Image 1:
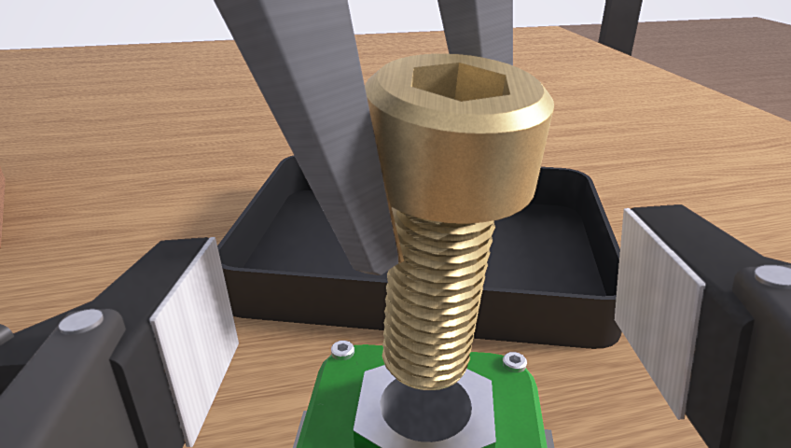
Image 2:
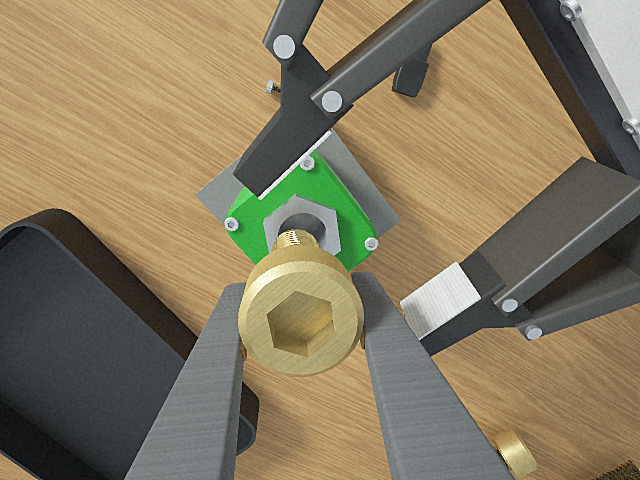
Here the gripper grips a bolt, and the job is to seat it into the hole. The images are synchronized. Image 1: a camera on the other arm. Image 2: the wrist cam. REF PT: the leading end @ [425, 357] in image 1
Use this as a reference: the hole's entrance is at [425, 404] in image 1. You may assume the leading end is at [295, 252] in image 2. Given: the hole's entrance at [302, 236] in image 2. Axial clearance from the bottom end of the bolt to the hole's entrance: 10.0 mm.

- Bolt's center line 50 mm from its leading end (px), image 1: [449, 162]
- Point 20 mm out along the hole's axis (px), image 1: [428, 337]
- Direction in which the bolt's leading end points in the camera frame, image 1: [-0.06, 0.82, 0.56]
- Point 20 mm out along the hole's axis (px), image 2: [303, 253]
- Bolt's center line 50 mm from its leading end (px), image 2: [300, 300]
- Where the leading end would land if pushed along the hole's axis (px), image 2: [295, 244]
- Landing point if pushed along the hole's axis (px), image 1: [424, 389]
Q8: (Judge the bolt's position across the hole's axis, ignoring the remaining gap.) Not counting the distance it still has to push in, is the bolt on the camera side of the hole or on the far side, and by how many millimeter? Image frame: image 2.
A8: On the far side, 3 mm.
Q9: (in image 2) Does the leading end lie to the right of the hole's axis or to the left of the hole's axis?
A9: Left
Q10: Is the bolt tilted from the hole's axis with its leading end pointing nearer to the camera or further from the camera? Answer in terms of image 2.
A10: Further
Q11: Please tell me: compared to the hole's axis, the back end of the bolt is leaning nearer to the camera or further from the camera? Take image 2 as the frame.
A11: Nearer
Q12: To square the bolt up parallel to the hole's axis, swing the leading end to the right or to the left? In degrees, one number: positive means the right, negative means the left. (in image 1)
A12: 3
